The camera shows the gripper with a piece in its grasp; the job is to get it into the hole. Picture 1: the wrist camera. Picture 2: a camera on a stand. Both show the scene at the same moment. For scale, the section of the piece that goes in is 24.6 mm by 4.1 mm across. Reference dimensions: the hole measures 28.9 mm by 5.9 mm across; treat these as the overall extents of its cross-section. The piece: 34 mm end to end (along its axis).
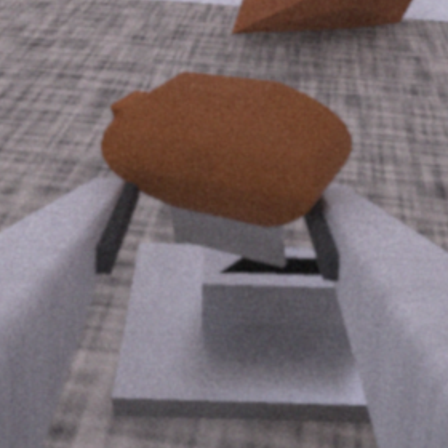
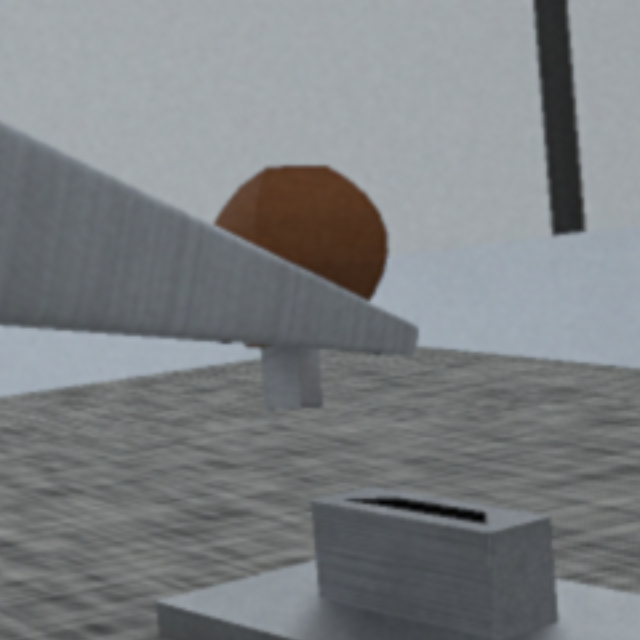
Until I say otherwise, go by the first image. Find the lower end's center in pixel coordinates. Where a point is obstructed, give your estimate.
[232, 247]
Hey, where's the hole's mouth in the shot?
[283, 265]
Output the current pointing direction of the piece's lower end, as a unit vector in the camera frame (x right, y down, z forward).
[0.08, 0.94, 0.34]
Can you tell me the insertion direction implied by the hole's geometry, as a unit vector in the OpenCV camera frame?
[-0.03, 0.89, 0.45]
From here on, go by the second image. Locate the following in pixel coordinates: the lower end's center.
[295, 408]
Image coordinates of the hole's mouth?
[425, 507]
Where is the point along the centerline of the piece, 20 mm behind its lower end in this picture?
[287, 271]
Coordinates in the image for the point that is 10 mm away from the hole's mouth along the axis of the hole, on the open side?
[419, 438]
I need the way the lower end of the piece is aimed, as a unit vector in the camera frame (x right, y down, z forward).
[0.04, 0.99, -0.14]
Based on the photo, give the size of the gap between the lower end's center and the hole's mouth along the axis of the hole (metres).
0.0153
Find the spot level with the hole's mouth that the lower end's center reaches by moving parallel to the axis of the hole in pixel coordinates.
[304, 513]
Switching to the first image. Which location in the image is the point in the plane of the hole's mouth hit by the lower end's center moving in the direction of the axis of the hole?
[230, 306]
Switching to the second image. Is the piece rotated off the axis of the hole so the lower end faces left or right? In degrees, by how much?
1 deg left
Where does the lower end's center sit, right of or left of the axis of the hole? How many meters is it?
0.0172 m left
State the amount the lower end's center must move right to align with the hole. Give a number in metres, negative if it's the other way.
0.0172
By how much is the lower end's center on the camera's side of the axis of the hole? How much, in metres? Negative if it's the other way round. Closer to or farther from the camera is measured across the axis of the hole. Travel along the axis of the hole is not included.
-0.0001
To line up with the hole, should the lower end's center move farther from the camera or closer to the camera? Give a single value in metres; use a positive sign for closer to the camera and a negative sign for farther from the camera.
0.0001
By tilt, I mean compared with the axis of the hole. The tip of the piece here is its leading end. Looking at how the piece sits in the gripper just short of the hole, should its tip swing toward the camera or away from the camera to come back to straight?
Its tip should swing 9° away from the camera.
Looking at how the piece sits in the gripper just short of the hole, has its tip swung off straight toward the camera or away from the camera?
Its tip has swung 9° toward the camera.
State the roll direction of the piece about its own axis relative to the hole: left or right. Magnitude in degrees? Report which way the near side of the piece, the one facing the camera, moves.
28 deg left
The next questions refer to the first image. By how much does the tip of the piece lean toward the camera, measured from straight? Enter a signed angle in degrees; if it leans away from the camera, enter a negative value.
7°
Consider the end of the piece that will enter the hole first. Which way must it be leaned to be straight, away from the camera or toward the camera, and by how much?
Away from the camera, 7°
